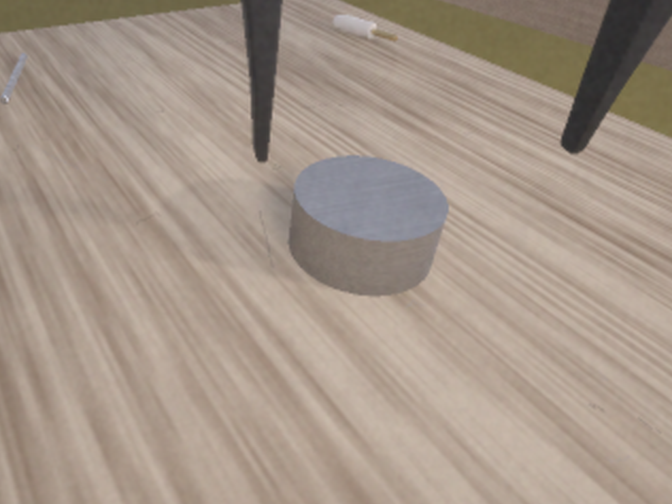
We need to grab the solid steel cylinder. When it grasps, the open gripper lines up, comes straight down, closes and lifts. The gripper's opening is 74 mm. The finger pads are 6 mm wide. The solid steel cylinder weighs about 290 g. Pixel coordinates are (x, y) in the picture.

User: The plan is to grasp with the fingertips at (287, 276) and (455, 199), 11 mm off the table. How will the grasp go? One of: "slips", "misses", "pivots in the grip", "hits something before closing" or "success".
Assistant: success
